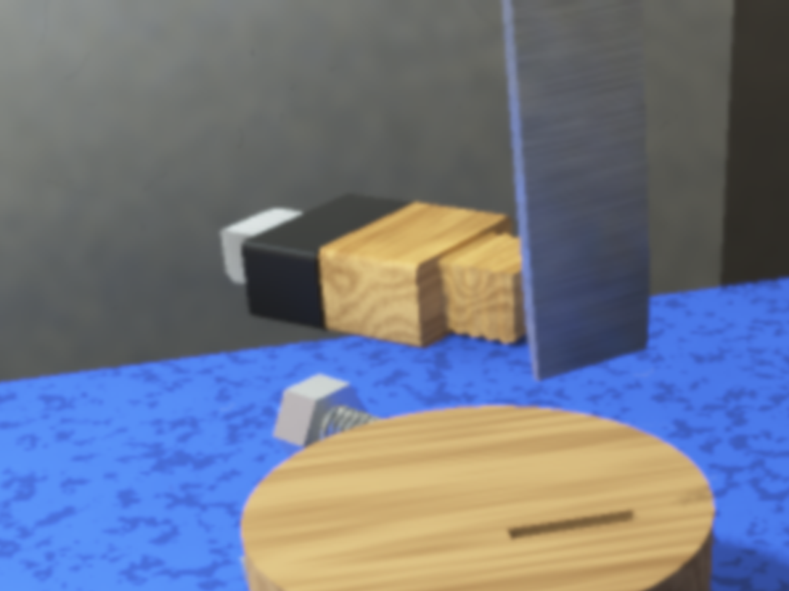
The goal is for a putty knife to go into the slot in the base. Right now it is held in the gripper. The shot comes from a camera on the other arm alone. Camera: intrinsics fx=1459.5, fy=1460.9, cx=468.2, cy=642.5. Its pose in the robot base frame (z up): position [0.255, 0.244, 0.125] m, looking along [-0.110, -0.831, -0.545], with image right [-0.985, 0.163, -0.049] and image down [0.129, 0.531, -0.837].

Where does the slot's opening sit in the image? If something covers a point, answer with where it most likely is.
(573, 524)
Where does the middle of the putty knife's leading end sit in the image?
(591, 364)
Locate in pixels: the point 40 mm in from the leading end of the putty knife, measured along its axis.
(577, 66)
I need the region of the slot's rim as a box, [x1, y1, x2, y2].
[506, 509, 639, 539]
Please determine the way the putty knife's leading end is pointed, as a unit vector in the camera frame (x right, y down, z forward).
[0.09, 0.85, 0.52]
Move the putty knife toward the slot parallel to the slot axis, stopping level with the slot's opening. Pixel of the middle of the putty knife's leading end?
(592, 533)
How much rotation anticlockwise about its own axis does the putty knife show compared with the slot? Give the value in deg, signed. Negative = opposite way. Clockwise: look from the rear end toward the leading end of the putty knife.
16.7
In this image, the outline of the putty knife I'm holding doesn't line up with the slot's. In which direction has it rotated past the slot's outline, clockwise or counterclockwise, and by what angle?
Counterclockwise, 16.7°.
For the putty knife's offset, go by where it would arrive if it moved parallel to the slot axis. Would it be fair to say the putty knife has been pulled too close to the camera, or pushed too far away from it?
pulled
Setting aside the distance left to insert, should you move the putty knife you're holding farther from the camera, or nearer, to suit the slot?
Farther
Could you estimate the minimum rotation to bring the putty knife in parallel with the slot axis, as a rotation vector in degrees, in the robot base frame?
[-2, -2, 0]
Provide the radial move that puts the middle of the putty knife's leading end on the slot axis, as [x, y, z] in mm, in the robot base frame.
[2.2, -3.6, 0.0]
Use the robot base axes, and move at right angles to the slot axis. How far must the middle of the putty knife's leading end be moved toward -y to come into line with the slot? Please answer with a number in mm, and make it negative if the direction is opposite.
3.6
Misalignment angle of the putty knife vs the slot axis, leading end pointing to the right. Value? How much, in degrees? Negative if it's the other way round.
2.5
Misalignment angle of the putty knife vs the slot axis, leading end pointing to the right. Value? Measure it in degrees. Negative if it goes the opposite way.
2.5
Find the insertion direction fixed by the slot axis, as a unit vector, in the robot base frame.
[0.00, 0.00, -1.00]
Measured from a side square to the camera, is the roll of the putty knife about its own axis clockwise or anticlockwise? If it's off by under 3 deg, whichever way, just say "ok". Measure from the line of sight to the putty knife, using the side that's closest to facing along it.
Anticlockwise
